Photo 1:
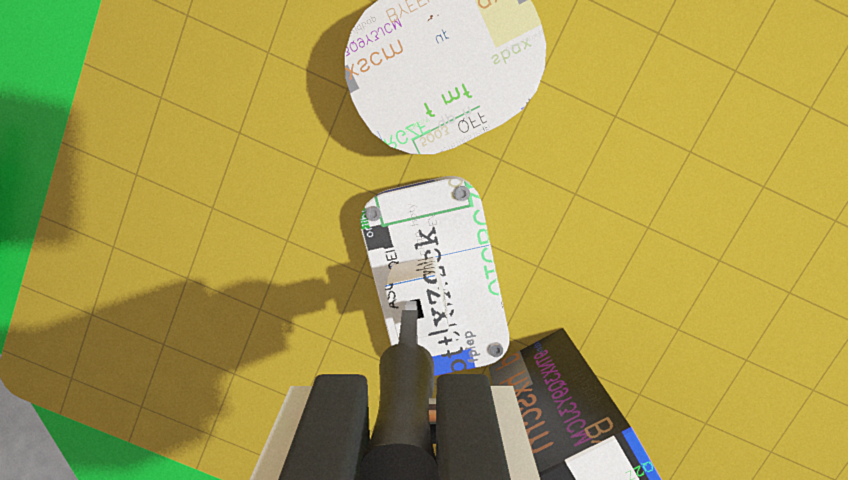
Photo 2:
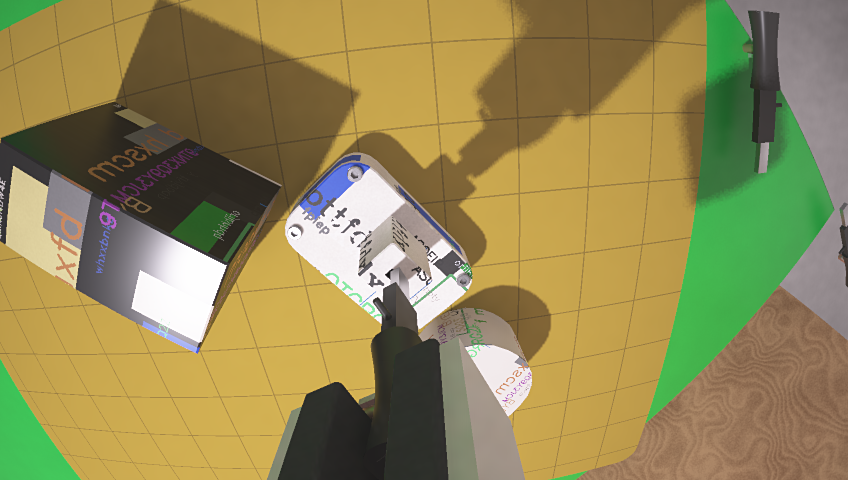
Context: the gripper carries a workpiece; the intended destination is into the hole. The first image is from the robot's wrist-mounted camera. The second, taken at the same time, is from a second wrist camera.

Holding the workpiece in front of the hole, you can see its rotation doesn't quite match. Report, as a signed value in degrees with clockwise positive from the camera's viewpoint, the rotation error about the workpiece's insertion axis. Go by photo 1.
+13.1 degrees
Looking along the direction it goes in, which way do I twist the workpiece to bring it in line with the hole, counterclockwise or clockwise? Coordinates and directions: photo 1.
Twist it 13.1° counterclockwise.
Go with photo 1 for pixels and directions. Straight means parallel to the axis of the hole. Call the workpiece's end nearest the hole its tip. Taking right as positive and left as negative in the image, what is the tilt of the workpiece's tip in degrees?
-1.6°
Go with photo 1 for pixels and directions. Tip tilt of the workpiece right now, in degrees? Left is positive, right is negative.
+1.6°
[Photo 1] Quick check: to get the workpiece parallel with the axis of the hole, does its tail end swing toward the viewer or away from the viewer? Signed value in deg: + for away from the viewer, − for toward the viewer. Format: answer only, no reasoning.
-1.2
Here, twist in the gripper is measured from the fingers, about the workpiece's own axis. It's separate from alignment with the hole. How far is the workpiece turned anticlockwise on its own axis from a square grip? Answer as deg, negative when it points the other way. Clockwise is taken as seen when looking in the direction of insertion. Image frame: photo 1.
0.0
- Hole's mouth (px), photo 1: (416, 309)
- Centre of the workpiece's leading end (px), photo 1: (411, 310)
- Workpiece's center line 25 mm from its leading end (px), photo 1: (408, 349)
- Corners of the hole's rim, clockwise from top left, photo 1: (408, 300), (420, 298), (424, 317), (413, 320)
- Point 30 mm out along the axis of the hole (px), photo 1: (411, 353)
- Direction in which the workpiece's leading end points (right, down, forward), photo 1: [0.00, -0.22, 0.97]
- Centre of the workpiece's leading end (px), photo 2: (399, 276)
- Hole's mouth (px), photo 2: (395, 277)
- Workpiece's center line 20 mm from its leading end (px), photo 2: (400, 312)
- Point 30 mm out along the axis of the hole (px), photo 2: (399, 336)
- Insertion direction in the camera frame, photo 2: [-0.08, -0.40, 0.91]
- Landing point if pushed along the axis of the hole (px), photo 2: (399, 275)
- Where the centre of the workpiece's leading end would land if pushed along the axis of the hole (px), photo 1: (411, 309)
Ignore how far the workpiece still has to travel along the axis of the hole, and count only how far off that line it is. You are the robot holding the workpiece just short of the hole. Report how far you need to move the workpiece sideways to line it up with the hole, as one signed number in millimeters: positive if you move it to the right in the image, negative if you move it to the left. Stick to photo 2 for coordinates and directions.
-1.3 mm
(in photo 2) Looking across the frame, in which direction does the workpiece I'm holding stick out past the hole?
To the right.
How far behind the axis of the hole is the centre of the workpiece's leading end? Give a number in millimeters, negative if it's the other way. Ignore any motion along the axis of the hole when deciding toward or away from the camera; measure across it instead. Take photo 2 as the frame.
-0.8
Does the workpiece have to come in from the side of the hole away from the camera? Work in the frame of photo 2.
No
